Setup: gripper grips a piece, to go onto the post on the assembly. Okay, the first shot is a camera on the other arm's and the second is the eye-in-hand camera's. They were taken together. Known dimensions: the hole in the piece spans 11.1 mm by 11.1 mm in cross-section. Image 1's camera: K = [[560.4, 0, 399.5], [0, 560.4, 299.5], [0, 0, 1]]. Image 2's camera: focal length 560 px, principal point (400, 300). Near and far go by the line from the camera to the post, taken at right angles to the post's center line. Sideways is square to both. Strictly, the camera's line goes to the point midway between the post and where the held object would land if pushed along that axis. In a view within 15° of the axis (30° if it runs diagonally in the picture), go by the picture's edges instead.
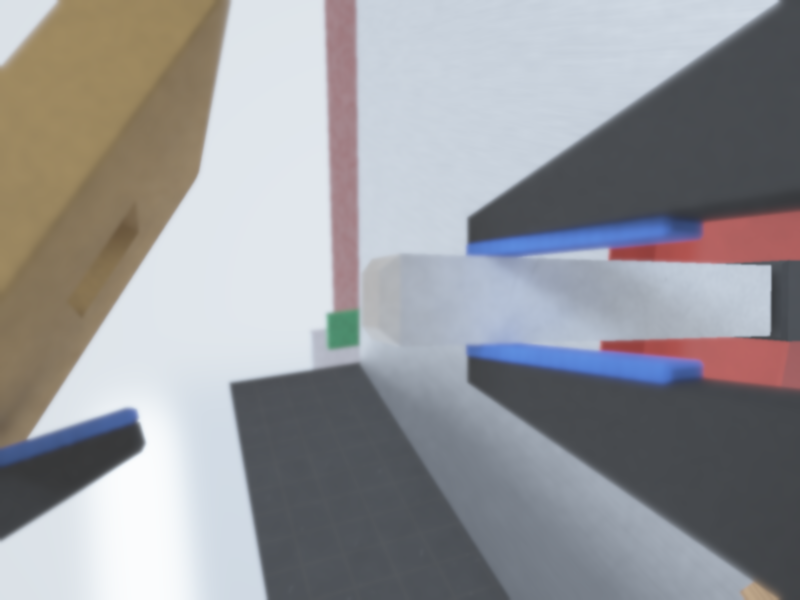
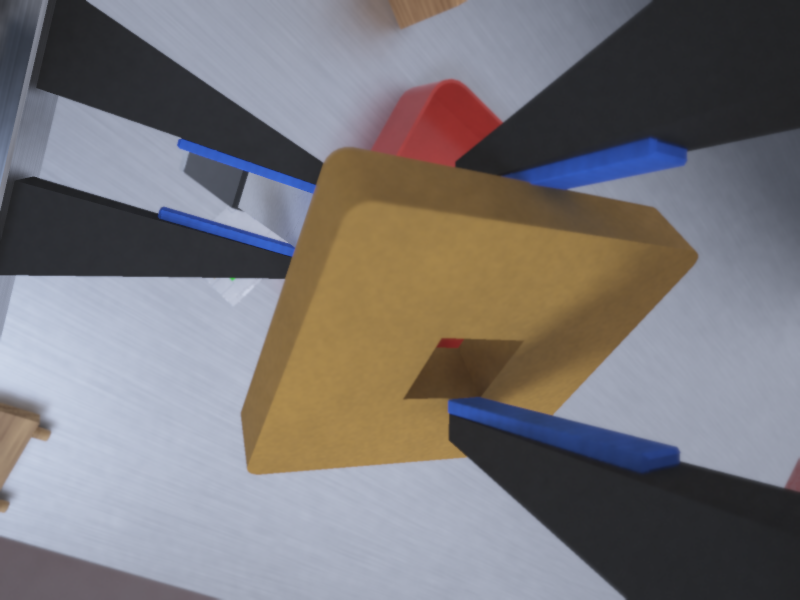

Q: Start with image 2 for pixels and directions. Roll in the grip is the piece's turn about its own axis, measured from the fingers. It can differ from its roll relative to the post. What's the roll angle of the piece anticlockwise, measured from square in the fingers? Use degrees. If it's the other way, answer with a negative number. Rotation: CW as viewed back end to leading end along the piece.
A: -3
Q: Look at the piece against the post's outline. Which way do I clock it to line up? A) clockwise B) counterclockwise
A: A
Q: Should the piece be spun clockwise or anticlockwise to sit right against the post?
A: clockwise
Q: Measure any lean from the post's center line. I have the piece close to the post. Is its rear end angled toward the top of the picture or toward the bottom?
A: Bottom
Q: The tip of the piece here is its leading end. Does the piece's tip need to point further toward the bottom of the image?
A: Yes
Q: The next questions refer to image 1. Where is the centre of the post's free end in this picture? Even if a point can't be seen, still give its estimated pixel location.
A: (369, 299)
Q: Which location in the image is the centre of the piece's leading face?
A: (107, 262)
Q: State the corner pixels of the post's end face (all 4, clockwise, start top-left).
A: (362, 272), (379, 270), (378, 328), (361, 325)
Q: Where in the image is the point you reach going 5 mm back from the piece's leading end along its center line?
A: (57, 237)
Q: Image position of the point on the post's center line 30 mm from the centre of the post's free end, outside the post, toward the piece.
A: (78, 298)
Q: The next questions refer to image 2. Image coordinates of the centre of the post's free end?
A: (357, 243)
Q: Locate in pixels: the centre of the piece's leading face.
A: (440, 318)
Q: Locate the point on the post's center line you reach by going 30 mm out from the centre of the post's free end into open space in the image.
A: (457, 296)
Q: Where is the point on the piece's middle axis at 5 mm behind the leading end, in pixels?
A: (453, 349)
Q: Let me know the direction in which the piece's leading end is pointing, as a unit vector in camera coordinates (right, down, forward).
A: [-0.28, -0.72, 0.64]
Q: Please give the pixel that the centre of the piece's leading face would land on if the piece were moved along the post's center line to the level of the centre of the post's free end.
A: (353, 265)
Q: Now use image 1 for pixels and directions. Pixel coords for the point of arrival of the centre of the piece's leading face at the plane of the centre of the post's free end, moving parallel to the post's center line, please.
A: (368, 268)
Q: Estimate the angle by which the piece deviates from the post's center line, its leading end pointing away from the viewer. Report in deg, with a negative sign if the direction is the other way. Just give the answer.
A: -4
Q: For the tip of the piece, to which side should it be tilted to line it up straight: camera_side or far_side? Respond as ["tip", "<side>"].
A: ["tip", "far_side"]
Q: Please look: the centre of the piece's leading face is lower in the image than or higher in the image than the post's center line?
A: Higher
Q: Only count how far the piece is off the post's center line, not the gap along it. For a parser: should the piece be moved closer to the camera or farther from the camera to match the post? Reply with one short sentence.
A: It should be moved closer to the camera.
